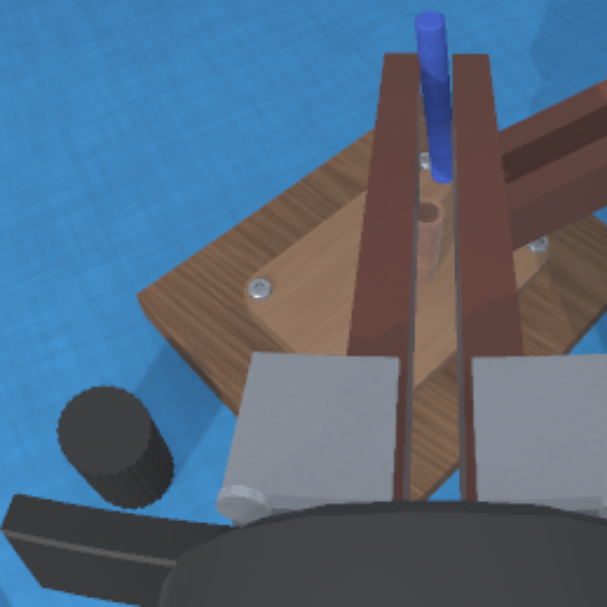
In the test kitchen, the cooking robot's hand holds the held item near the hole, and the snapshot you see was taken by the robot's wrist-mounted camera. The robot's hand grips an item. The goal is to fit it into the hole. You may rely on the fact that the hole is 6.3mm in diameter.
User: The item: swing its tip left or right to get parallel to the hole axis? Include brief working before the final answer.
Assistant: Tip at (444, 175)
30 mm back along its center line: (435, 84)
If it were straight, that would be at (457, 84)
The difference has a component of 21.1 px left
At about 4.81 px/mm, that's 21.1 / 4.81 = 4.4 mm
Its rear end leans asin(4.4 / 30) = 8° that way, so its tip points right
Answer: Left

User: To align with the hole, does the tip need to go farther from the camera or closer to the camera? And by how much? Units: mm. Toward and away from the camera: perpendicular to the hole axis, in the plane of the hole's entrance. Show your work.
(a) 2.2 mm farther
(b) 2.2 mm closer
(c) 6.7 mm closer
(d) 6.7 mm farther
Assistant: Tip at (444, 175), hole at (426, 211)
Gap along the axis ≈ 18.2 mm
Pushed straight in, it lands at (437, 220)
Its miss has a component of 7.1 px closer to the camera
Scale that way ≈ 3.18 px/mm
Offset = 7.1 / 3.18 = 2.2 mm
Answer: a

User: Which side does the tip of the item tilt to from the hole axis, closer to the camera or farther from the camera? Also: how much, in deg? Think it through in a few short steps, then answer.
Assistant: Tip at (444, 175)
30 mm back along its center line: (435, 84)
If it were straight, that would be at (457, 84)
The difference has a component of 1.6 px closer to the camera
At about 3.36 px/mm, that's 1.6 / 3.36 = 0.5 mm
Its rear end leans asin(0.5 / 30) = 1° that way, so its tip points farther from the camera
Answer: 1° farther

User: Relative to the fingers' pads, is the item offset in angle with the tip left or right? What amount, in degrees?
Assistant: 4° right
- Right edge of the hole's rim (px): (438, 213)
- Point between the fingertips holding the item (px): (436, 92)
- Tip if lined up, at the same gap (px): (432, 166)
